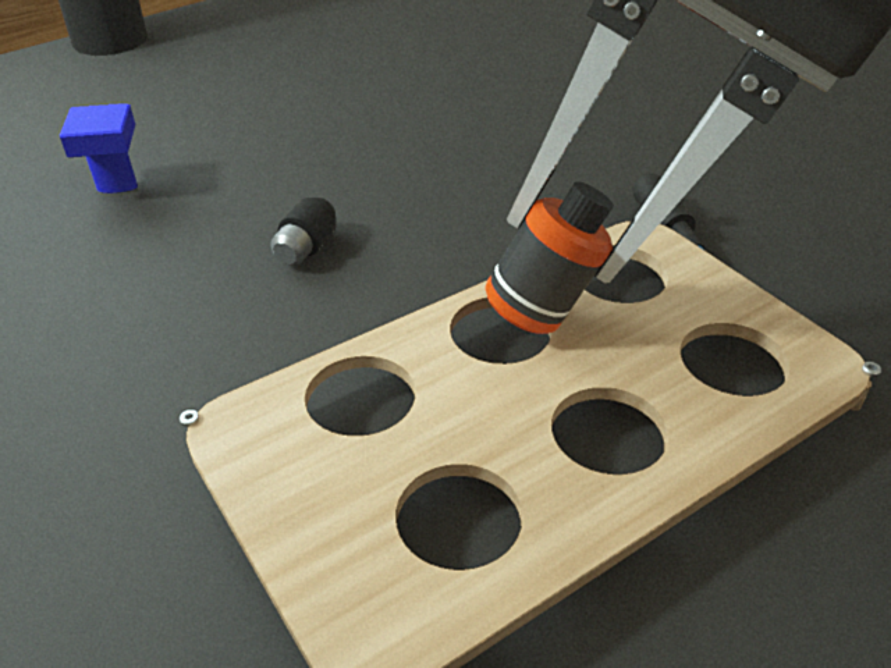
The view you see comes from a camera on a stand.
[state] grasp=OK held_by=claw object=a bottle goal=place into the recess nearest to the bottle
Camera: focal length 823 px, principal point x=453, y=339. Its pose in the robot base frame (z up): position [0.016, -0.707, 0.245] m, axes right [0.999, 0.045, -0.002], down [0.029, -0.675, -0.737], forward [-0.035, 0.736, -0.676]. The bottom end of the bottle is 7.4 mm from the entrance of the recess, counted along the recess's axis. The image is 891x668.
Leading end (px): x=519, y=308
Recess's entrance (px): x=500, y=328
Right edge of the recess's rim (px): x=551, y=331
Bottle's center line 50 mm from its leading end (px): x=585, y=207
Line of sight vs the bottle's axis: 65.0°
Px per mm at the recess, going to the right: 2.4
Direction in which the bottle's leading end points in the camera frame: [-0.45, 0.74, 0.49]
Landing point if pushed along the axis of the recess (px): x=519, y=322
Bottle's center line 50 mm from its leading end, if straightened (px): x=527, y=204
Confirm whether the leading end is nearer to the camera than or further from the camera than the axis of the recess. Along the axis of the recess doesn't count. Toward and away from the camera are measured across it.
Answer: Further
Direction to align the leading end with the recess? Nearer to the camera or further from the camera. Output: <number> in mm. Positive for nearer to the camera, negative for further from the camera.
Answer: 4
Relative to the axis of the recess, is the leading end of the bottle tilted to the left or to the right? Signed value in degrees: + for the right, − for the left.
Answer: -26.2
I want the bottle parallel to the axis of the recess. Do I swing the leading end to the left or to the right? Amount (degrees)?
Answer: Right, 26.2°
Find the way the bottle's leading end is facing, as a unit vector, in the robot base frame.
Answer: [-0.45, -0.16, -0.88]
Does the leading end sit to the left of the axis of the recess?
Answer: No
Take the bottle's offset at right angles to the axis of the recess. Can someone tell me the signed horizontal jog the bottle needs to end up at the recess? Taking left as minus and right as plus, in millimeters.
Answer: -7 mm
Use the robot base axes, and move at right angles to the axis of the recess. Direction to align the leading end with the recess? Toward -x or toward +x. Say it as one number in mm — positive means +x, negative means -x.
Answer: -8
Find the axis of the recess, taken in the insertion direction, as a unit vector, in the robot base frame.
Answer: [0.00, 0.00, -1.00]
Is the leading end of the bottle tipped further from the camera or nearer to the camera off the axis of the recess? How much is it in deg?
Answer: Nearer, 11.7°
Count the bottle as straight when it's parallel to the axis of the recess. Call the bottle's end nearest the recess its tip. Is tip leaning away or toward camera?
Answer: toward
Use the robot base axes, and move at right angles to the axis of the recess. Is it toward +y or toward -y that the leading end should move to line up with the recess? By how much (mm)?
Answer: -y, 4 mm
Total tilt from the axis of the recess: 28.6°
